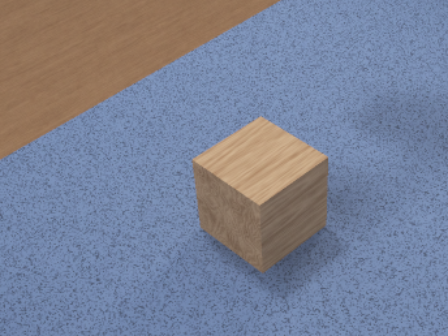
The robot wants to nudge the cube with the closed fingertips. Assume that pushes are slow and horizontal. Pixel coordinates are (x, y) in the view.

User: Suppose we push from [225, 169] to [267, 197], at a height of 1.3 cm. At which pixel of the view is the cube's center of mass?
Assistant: [261, 193]

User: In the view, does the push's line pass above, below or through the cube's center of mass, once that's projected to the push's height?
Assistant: Above it

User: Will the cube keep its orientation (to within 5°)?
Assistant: No.
